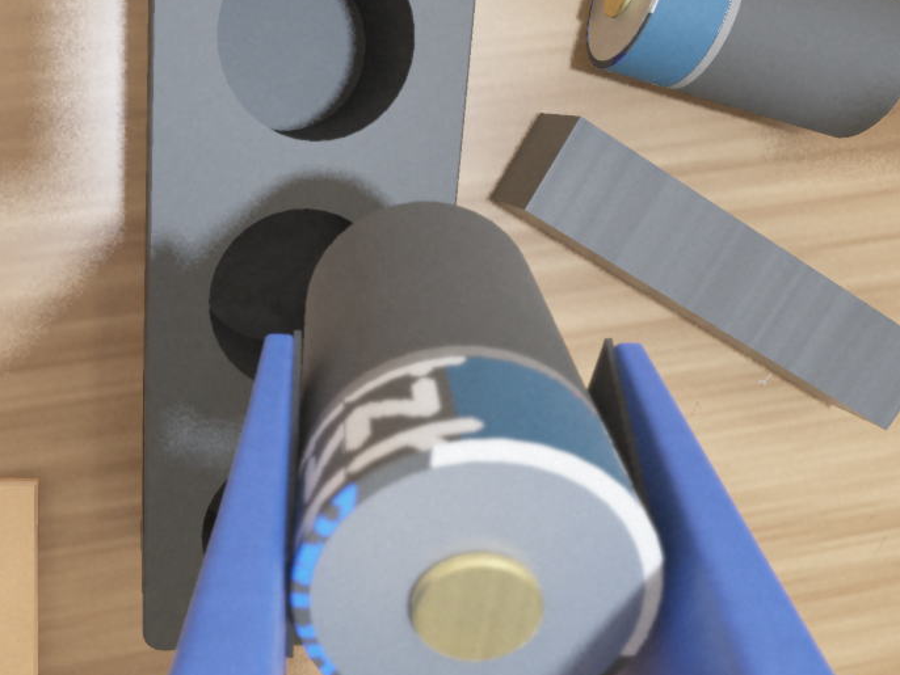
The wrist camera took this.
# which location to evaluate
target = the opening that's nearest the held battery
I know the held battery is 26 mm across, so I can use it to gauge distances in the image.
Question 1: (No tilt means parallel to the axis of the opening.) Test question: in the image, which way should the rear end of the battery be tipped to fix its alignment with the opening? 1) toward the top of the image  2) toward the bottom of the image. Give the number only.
1
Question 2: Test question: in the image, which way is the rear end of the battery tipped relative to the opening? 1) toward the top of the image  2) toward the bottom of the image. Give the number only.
2
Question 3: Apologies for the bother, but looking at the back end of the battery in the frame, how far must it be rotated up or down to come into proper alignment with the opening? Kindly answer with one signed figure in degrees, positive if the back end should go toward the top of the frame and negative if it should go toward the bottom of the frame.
+11°
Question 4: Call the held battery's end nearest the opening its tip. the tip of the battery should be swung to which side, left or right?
left
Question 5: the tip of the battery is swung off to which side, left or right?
right
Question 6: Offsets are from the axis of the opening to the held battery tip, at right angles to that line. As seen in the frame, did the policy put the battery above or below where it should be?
Above
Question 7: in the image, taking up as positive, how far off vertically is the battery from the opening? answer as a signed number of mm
+7.5 mm
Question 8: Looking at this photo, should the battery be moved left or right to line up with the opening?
It should be moved left.
